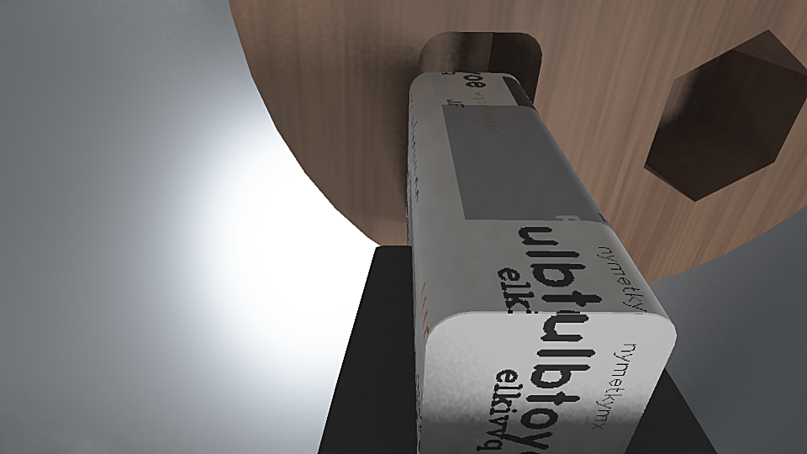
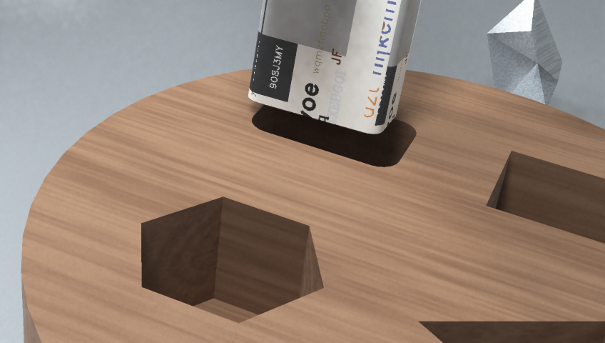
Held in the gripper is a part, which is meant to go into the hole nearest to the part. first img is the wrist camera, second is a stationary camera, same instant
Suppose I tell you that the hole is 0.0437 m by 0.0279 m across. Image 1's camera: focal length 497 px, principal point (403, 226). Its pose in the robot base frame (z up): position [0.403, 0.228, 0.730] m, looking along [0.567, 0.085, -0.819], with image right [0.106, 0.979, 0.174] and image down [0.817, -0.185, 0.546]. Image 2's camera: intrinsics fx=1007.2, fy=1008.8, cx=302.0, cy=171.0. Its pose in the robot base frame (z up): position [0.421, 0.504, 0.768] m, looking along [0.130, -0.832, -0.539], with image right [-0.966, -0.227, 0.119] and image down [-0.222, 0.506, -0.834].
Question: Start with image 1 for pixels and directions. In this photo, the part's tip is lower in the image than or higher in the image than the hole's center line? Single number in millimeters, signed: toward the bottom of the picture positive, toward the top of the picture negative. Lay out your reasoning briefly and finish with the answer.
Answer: Tip at (459, 157), hole at (472, 130)
Gap along the axis ≈ 3.3 mm
Pushed straight in, it lands at (455, 152)
Its miss has a component of 20.7 px toward the bottom of the picture
Scale that way ≈ 3.94 px/mm
Offset = 20.7 / 3.94 = 5.3 mm
=> 5.3

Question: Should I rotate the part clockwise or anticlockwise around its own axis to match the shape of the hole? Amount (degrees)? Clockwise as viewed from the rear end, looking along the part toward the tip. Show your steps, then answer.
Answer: Across its tip, its midline runs from (407, 157) to (510, 158)
Matched to the hole, that would run from (407, 155) to (510, 160)
So it's rolled about 2° anticlockwise
=> Clockwise, 2 deg

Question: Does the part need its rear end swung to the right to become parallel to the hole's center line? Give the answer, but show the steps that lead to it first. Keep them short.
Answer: Tip at (459, 157)
50 mm back along its center line: (493, 305)
If it were straight, that would be at (547, 301)
The difference has a component of 52.5 px to the left
At about 6.38 px/mm, that's 52.5 / 6.38 = 8.2 mm
Its rear end leans asin(8.2 / 50) = 9° that way, so its tip points to the right
=> Yes

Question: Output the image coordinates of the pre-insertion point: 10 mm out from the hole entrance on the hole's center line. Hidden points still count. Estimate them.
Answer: (485, 148)

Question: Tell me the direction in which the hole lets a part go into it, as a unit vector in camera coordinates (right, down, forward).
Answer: [-0.17, -0.55, 0.82]

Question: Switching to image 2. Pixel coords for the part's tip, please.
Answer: (322, 105)

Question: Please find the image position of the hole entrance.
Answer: (334, 126)

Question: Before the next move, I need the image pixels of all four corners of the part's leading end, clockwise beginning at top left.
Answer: (243, 98), (273, 77), (399, 112), (378, 136)

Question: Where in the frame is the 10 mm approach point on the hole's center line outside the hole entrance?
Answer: (339, 95)

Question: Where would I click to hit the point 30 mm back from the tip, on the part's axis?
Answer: (342, 3)

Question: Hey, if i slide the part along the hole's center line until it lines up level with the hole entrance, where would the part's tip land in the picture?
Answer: (321, 115)

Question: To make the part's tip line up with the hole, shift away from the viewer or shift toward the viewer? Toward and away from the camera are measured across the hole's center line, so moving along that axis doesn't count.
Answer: Toward

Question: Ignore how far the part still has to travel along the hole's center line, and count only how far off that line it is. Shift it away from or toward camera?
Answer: Toward
